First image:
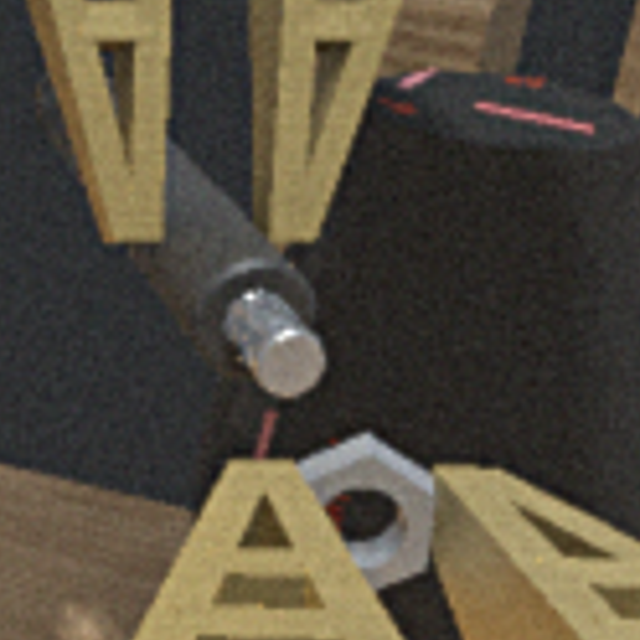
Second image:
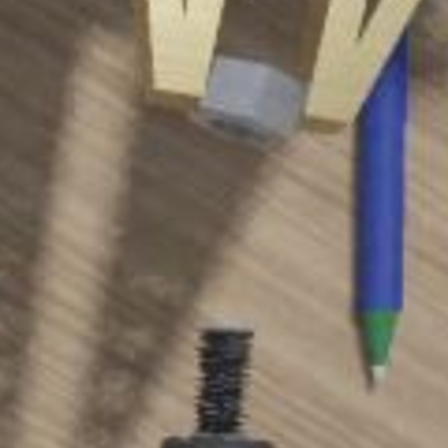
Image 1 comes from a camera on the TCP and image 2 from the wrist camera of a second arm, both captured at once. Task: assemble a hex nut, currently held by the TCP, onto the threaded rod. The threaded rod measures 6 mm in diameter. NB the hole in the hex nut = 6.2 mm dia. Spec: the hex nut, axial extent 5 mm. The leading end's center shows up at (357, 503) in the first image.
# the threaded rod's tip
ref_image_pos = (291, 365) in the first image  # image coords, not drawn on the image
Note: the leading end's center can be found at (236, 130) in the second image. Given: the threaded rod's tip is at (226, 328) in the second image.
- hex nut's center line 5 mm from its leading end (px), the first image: (361, 527)
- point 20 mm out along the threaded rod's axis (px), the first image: (371, 462)
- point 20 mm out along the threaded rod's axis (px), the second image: (243, 115)
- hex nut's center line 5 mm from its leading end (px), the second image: (255, 78)
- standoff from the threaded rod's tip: 19.5 mm
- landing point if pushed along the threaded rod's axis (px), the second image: (221, 331)
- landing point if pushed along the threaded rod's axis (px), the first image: (282, 404)
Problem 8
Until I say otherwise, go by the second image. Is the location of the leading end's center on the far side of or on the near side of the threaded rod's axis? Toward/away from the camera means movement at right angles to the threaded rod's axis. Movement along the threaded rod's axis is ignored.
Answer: far side
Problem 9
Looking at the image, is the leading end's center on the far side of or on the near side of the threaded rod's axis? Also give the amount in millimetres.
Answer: 3.6 mm to the far side
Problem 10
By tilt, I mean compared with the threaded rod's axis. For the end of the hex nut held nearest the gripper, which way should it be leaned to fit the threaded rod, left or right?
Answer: left
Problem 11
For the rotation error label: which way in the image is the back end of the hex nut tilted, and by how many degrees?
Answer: Right, 17°
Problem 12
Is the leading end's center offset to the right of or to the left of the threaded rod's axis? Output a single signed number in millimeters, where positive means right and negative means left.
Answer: -0.5
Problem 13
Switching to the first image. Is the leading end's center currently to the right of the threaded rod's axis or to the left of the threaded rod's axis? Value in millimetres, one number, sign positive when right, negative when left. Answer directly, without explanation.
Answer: -0.4
